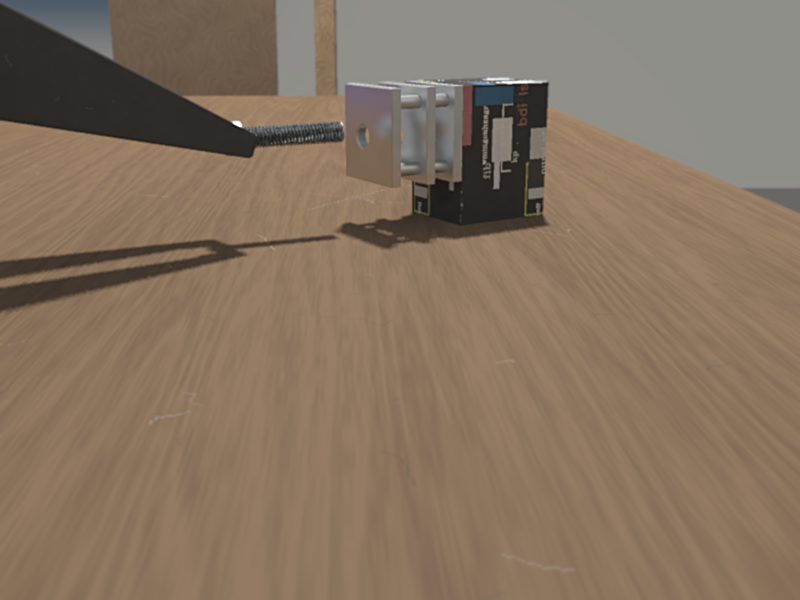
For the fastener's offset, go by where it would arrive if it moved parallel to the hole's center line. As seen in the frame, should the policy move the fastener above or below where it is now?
Below
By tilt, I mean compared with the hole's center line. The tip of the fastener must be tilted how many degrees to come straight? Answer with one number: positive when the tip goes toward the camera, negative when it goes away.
-7°
